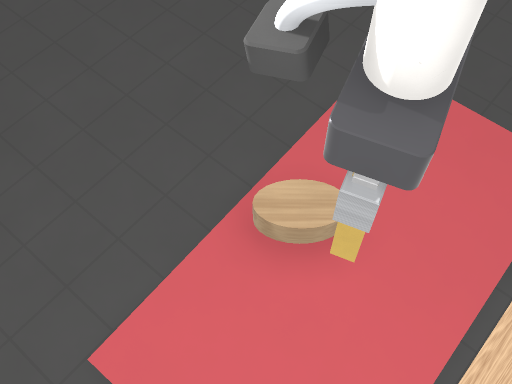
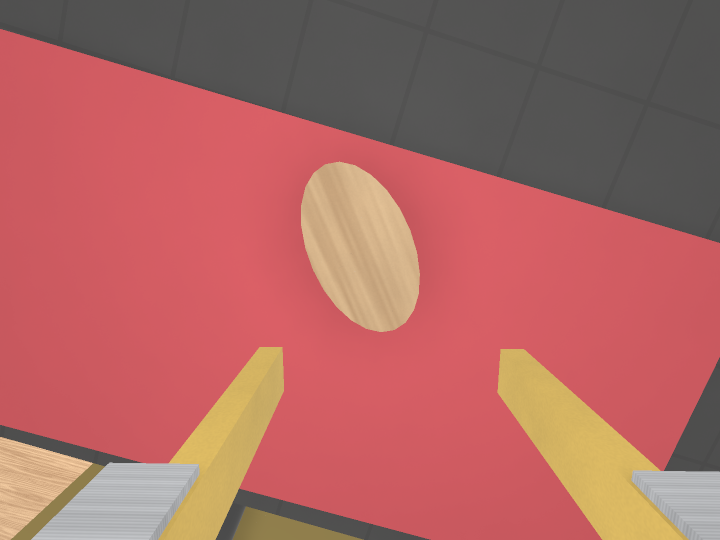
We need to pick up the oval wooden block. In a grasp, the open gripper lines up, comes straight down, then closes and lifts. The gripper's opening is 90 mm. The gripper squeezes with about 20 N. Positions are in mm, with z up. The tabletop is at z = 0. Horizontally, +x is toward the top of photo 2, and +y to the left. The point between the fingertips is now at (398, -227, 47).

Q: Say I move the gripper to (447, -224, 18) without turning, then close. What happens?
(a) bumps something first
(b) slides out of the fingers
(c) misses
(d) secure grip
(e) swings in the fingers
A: d

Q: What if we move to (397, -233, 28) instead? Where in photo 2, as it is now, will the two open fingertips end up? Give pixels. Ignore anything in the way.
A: (305, 353) and (495, 355)

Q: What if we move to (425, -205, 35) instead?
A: (238, 299) and (442, 301)

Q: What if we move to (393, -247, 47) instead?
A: (330, 380) and (544, 382)

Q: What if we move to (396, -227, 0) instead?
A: (303, 335) and (467, 336)
